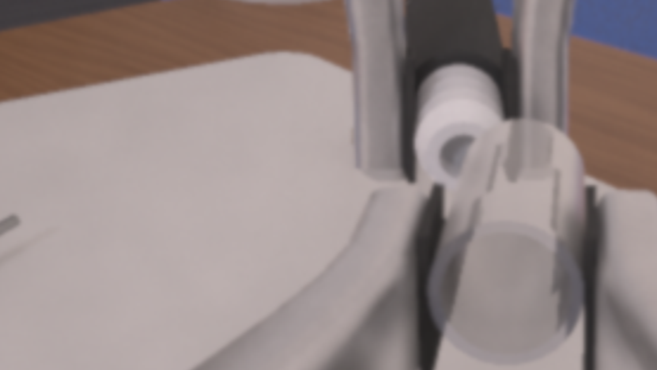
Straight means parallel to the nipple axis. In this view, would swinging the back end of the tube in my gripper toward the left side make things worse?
Yes

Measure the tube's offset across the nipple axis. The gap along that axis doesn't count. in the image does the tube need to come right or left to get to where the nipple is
left

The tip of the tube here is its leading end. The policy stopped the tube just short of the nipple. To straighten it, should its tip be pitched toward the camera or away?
Its tip should be pitched toward the camera.

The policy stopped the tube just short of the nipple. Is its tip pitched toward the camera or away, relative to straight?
Its tip is pitched away from the camera.

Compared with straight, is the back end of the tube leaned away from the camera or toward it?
Toward the camera
